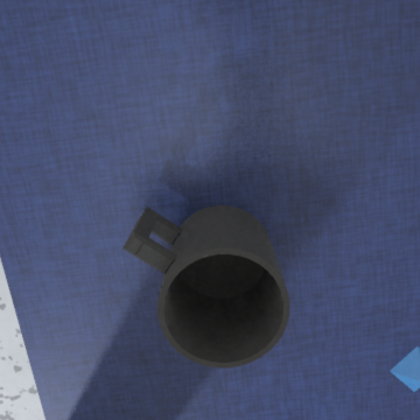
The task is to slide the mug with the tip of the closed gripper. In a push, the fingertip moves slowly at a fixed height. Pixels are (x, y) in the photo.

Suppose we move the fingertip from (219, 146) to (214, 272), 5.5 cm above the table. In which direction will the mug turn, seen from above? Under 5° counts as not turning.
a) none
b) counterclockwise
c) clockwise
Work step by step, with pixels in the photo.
In the photo, it goes mostly down.
The center of mass is at (214, 269). Projected to the push's height, it's at (214, 280).
The push's line passes through the center of mass.
Pushing down, through the center of mass, slides it with almost no turn.
Answer: a
